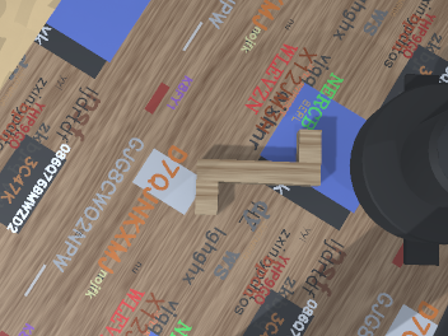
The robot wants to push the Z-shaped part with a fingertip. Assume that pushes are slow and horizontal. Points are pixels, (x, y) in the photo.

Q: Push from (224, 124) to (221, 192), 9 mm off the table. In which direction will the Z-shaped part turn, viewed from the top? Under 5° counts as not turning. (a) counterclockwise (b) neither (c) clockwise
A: a

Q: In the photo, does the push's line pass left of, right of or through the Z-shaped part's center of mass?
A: Left of it
